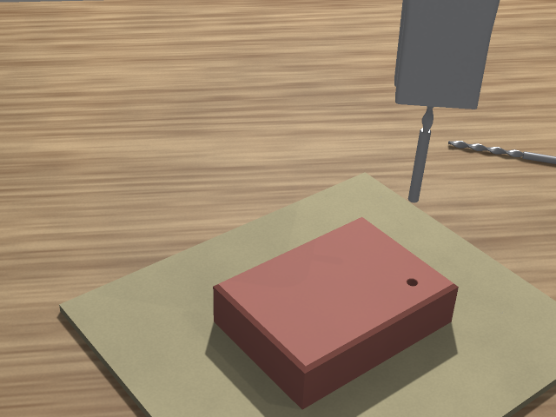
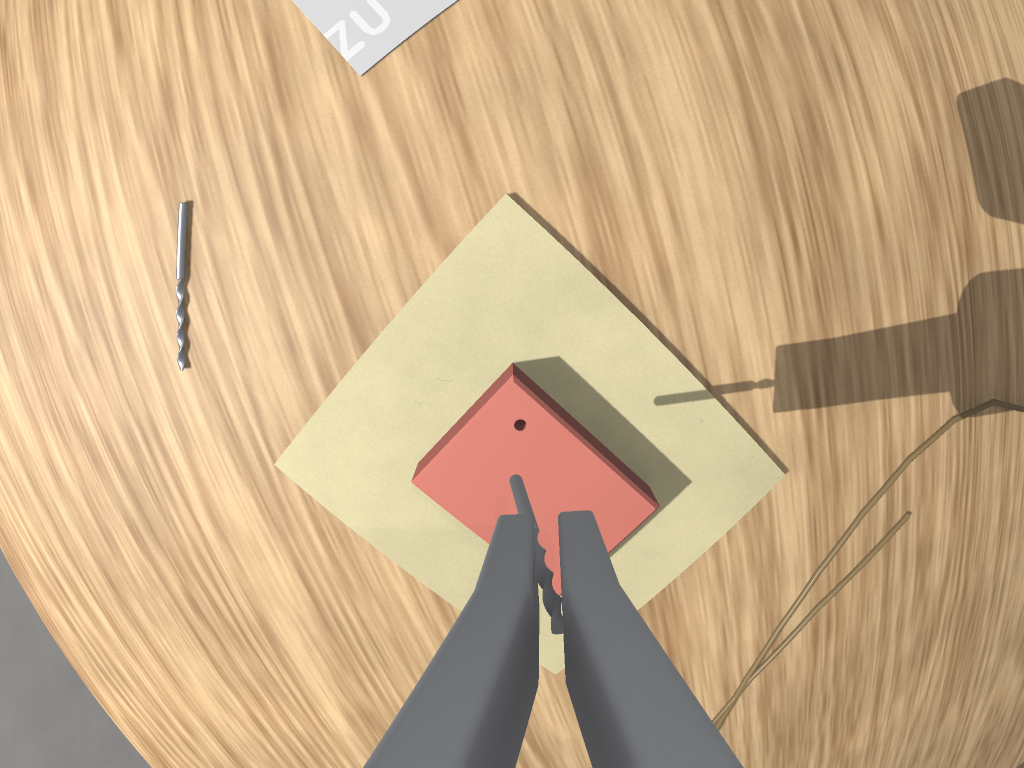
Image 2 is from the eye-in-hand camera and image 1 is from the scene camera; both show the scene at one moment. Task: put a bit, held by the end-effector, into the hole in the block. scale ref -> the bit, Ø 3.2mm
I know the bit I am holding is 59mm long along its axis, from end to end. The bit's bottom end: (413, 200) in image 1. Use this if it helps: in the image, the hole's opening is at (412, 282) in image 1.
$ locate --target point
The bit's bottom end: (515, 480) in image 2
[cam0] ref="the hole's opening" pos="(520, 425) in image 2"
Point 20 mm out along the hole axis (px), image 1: (420, 233)
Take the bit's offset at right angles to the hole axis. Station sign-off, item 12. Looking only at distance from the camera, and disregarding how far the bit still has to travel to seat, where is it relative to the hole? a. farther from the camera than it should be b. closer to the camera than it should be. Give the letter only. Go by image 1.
a
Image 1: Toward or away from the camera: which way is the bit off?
Away from the camera
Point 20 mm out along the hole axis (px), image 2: (522, 450)
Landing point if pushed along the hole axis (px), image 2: (514, 436)
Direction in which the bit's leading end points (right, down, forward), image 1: [-0.03, 0.74, 0.67]
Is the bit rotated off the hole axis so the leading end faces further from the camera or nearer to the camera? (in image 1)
Further
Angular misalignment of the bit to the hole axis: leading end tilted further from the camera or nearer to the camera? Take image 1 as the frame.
Further
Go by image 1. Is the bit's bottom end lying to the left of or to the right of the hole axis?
Left
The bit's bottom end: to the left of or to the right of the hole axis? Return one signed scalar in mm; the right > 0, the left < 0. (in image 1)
-3.6
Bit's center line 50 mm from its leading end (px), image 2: (551, 598)
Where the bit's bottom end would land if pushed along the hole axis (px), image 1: (401, 277)
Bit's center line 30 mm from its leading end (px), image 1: (427, 120)
